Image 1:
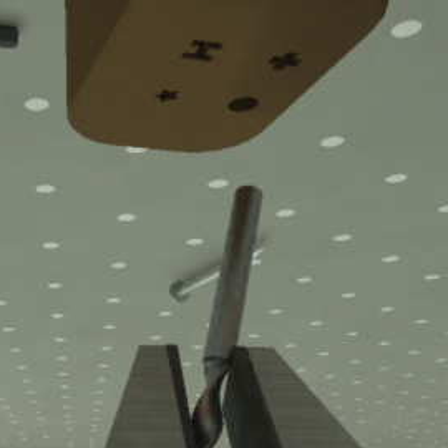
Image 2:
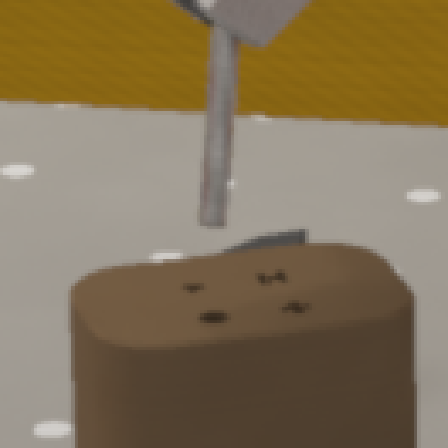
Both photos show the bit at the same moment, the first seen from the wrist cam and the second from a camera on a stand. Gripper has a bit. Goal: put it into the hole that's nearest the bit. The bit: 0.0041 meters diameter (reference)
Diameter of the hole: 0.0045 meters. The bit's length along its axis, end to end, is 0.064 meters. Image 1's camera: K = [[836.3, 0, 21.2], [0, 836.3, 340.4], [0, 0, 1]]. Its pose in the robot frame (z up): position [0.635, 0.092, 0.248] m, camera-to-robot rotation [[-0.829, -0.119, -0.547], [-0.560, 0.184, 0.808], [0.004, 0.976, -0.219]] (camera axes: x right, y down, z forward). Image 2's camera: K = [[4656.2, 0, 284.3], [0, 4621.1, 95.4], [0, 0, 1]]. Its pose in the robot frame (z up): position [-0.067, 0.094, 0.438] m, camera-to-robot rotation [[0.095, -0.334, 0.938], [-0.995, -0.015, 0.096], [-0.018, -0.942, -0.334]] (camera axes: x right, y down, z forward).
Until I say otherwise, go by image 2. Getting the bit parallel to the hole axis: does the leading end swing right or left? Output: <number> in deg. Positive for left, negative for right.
-5
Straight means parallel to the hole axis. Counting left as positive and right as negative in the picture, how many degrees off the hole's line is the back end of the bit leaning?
-5°
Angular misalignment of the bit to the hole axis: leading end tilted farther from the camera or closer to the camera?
Closer
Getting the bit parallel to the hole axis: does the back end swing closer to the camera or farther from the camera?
Closer
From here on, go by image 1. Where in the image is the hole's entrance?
x=243, y=104
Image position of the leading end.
x=249, y=192
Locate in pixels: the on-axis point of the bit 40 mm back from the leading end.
x=203, y=443
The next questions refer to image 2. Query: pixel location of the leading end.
x=212, y=226
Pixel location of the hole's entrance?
x=214, y=317
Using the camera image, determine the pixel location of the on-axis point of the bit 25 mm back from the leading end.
x=224, y=52
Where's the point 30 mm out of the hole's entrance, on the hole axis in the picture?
x=209, y=121
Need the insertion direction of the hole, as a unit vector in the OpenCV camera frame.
[0.02, 0.94, 0.33]
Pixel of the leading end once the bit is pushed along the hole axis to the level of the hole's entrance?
x=214, y=317
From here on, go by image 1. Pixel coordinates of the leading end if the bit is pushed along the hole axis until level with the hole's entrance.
x=243, y=104
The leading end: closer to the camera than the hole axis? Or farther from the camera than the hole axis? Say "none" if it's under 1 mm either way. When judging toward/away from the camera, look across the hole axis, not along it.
none
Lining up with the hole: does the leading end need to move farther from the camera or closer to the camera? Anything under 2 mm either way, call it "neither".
neither
